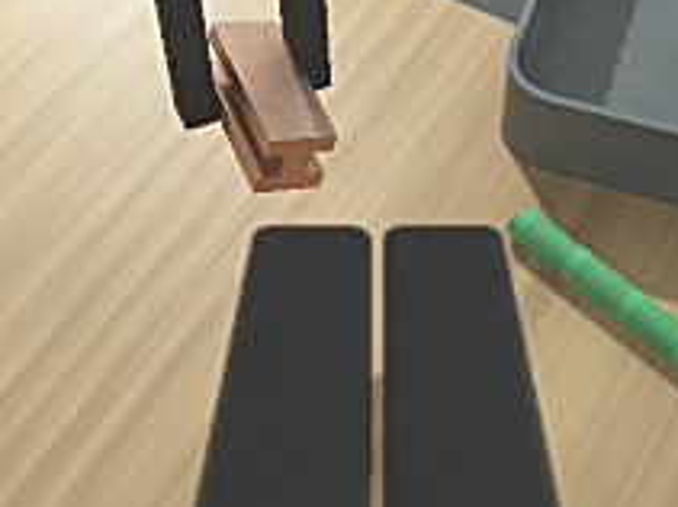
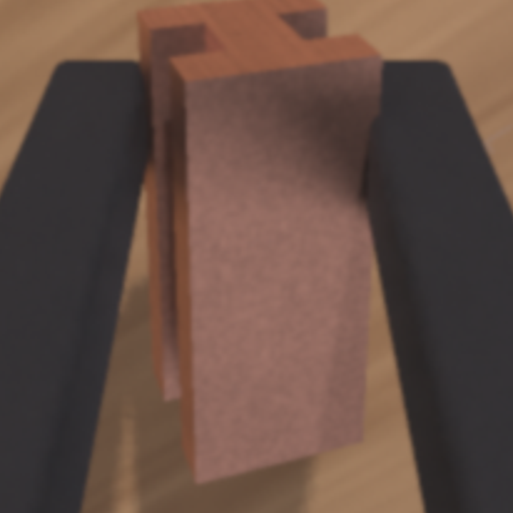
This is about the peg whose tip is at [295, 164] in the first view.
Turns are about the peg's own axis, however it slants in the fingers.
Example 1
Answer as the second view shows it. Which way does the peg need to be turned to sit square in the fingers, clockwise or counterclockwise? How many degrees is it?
Clockwise, 18.6°
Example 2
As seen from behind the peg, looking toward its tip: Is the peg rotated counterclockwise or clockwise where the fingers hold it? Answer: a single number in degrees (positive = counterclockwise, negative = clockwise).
18.6
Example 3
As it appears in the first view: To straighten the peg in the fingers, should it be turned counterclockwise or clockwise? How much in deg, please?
Counterclockwise, 18.6°
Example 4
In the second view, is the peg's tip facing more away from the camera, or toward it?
Away
